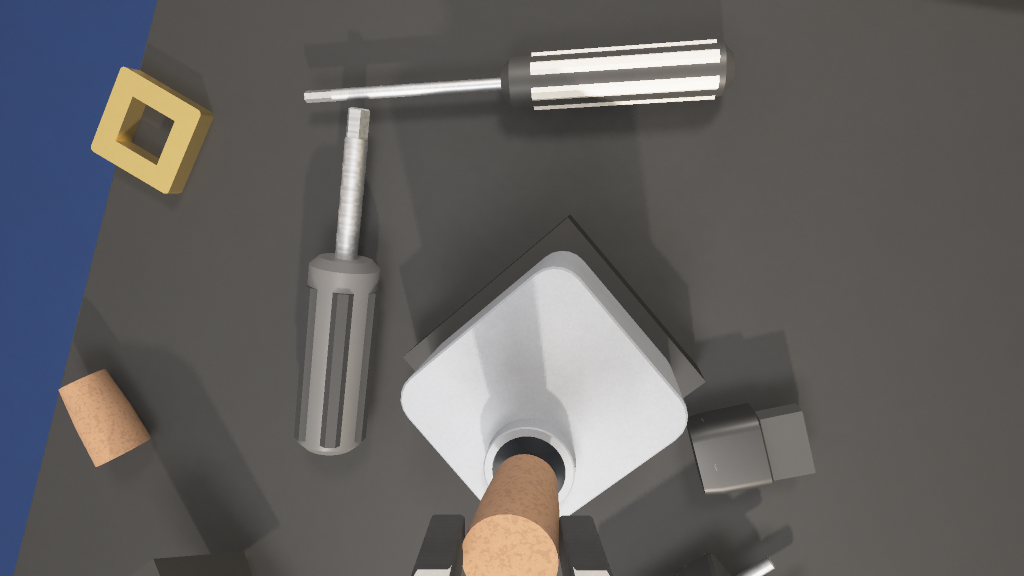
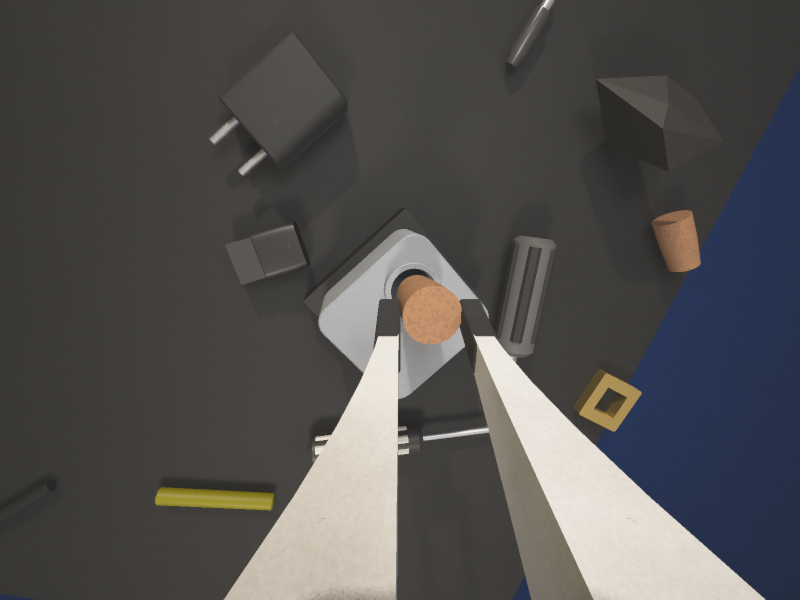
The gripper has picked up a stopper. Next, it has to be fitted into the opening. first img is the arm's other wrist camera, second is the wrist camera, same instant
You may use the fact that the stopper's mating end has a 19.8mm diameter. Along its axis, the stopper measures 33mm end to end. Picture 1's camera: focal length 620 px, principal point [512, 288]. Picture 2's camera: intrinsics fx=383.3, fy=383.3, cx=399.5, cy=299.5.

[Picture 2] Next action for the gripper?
It's lined up and straight, so push it straight in.
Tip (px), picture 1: [525, 484]
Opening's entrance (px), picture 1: [528, 471]
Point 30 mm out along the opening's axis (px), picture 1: [514, 531]
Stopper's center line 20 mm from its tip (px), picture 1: [516, 525]
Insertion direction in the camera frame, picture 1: [0.13, -0.17, 0.98]
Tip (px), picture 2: [416, 294]
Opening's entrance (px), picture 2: [413, 291]
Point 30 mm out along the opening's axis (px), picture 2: [427, 308]
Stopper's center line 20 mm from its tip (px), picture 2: [425, 306]
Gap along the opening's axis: 6.9 mm
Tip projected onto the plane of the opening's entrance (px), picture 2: [413, 290]
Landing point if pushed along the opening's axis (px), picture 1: [528, 471]
